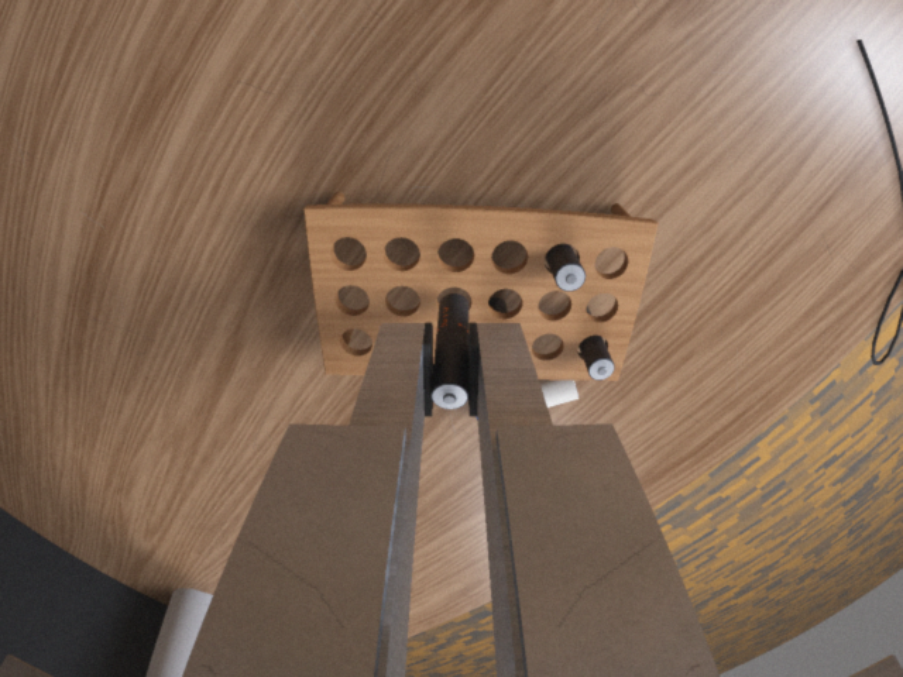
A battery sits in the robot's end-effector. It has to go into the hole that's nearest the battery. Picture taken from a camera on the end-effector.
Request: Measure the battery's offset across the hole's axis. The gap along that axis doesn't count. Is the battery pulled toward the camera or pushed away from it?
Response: pulled
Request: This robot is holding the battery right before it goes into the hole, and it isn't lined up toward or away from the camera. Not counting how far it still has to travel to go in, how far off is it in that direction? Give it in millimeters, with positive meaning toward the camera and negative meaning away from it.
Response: +3.3 mm
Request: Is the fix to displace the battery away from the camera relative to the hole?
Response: Yes
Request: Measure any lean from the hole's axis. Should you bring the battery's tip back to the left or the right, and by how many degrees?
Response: The left, 2°
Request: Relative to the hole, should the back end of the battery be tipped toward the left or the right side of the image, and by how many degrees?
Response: Toward the right side, 2 degrees
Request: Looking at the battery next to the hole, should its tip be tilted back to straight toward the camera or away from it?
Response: Its tip should be tilted back away from the camera.
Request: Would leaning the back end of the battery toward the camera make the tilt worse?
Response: No
